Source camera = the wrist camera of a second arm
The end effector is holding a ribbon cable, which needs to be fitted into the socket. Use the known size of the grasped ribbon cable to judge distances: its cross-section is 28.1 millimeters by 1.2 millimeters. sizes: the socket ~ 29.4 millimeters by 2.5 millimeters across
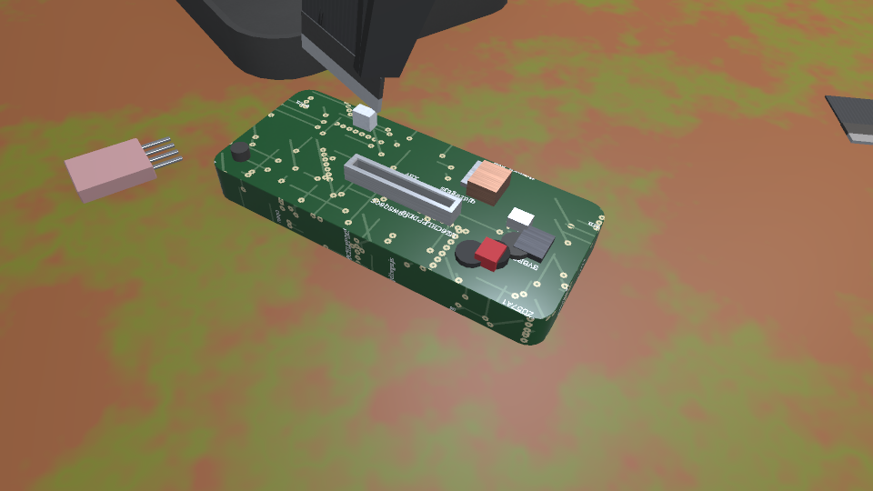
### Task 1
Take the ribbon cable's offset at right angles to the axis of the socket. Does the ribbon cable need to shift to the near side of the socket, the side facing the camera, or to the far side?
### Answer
near

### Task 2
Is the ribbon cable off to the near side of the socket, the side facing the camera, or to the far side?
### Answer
far

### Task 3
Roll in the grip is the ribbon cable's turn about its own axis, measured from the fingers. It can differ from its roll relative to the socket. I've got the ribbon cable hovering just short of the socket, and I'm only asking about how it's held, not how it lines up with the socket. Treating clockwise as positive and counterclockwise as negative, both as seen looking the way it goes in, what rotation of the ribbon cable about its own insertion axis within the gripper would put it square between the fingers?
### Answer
19°

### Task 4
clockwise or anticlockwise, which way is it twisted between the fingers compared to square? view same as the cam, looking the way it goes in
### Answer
anticlockwise

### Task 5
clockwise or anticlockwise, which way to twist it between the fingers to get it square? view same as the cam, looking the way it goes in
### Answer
clockwise

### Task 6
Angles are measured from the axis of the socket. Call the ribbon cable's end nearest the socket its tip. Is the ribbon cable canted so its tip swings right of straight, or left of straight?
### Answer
Left

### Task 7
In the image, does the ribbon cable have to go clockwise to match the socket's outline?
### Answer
No.

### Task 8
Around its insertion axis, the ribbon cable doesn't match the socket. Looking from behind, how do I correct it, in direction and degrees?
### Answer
Counter-clockwise by 16°

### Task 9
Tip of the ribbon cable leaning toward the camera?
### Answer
No

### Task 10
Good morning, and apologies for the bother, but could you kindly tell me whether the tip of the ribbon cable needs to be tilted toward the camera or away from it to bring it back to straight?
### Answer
Toward

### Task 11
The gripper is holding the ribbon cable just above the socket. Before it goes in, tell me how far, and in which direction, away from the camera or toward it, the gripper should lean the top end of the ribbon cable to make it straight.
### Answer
6 degrees, away from the camera

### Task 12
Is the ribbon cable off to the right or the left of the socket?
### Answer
It's off to the left.

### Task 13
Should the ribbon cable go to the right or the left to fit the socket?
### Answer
It should go to the right.

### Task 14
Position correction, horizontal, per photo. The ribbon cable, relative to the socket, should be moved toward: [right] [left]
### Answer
Right
